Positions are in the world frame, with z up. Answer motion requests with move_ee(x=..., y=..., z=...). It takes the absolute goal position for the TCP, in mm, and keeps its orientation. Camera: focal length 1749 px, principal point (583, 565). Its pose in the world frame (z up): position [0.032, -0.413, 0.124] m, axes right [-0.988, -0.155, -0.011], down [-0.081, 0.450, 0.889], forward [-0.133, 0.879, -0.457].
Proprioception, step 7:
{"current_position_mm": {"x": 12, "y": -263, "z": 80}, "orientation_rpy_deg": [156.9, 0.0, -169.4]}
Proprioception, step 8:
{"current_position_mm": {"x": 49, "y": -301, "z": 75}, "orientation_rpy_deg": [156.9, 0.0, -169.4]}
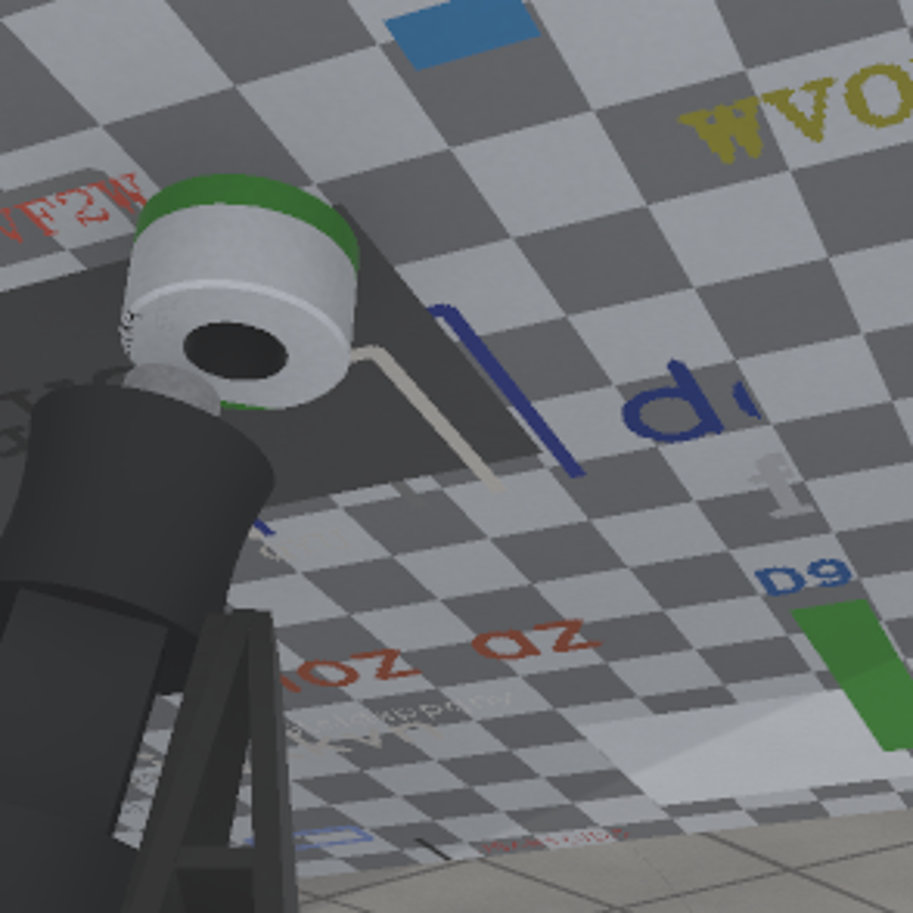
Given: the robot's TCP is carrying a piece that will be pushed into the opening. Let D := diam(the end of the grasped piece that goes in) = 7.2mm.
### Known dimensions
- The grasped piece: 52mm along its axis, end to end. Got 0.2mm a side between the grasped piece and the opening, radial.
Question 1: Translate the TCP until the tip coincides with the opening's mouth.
move_ee(x=45, y=-303, z=73)
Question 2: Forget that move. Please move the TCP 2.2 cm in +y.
move_ee(x=49, y=-279, z=75)
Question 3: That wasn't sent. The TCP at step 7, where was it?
{"x": 12, "y": -263, "z": 80}
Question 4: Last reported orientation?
[156.9, 0.0, -169.4]
